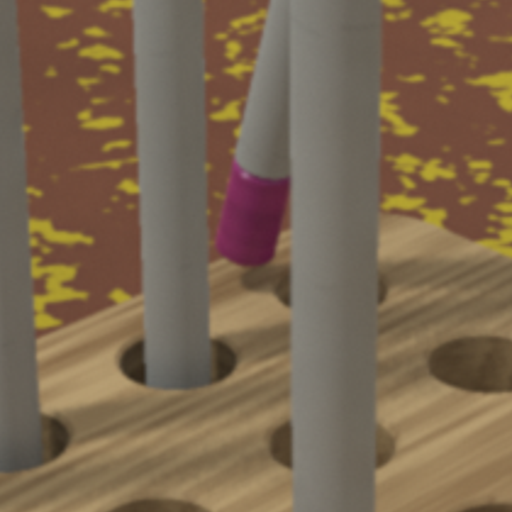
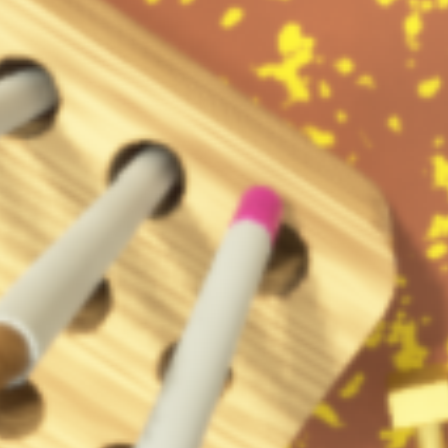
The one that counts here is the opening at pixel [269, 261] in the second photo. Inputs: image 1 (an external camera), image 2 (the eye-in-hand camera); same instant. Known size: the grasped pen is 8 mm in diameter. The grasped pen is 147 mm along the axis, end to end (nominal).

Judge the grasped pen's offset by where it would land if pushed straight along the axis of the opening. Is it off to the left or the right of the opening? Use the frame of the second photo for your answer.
left

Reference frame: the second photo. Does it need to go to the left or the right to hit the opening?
right

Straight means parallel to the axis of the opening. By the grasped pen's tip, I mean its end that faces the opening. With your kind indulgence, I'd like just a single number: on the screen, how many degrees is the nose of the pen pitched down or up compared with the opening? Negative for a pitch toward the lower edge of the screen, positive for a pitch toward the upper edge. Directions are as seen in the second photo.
+13.6°

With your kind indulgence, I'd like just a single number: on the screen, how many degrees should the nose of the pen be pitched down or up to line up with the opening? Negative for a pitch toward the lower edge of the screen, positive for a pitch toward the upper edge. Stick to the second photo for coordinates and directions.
-13.6°

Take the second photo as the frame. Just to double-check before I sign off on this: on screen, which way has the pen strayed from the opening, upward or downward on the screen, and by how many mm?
Upward, 11.4 mm

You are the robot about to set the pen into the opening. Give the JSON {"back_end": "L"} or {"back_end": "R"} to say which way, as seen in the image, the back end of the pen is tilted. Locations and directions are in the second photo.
{"back_end": "L"}
